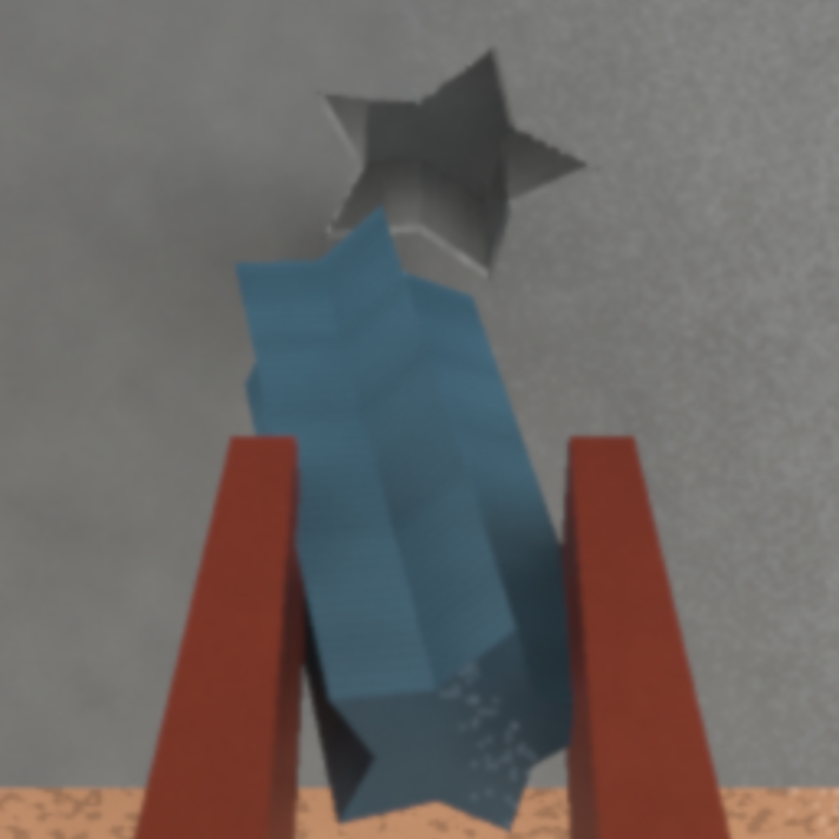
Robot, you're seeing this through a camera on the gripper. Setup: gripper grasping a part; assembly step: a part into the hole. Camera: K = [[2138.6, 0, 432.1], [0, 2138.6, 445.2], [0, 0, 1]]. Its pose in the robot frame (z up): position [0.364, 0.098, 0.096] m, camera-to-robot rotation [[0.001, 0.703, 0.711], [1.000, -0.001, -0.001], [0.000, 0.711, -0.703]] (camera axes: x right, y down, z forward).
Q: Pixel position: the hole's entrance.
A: (444, 168)

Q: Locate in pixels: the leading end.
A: (344, 312)

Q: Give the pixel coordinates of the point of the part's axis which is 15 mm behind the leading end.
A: (400, 514)

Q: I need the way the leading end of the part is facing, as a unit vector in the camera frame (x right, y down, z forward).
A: [-0.20, -0.65, 0.74]

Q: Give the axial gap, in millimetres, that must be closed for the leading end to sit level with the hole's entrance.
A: 3 mm

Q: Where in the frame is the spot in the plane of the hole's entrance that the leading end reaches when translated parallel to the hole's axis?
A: (346, 269)

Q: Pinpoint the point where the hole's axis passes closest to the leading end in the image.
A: (444, 210)

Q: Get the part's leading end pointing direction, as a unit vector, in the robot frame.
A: [0.07, -0.20, -0.98]

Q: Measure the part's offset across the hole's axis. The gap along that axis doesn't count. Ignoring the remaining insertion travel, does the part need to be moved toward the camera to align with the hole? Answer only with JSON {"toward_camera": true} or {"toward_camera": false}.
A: {"toward_camera": true}

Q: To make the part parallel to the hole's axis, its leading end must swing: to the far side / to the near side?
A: near side

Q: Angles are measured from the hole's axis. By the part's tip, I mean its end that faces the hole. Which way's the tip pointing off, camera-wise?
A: Away from the camera.

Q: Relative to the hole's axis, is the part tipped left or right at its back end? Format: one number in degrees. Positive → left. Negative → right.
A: -11

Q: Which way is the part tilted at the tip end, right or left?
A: Left

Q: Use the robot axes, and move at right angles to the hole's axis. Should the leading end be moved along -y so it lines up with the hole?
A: no

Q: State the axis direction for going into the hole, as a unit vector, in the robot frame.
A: [0.00, 0.00, -1.00]

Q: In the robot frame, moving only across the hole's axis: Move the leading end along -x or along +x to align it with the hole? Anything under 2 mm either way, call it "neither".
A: -x

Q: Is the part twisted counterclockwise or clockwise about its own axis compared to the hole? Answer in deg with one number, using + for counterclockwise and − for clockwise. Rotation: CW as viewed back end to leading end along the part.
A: 0
